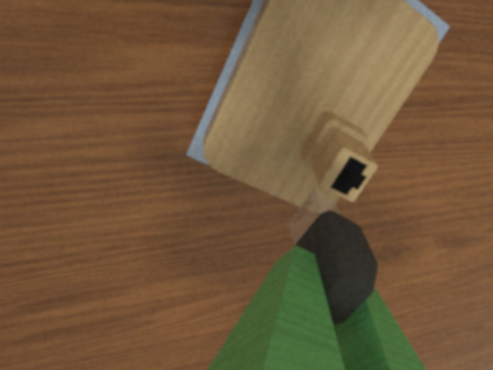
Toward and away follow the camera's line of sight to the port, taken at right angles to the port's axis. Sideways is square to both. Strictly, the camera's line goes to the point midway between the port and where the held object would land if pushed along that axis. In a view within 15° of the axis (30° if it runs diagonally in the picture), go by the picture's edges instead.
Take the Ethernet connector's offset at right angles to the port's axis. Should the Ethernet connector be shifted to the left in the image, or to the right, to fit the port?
It should be shifted to the right.

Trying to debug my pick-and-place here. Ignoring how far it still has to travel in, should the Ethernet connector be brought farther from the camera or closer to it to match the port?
Farther

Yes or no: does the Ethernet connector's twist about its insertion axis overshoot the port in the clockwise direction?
Yes

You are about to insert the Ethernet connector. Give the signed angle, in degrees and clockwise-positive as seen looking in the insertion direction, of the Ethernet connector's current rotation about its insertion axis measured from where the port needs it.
+6°

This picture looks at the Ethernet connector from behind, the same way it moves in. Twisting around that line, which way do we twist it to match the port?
Counterclockwise.
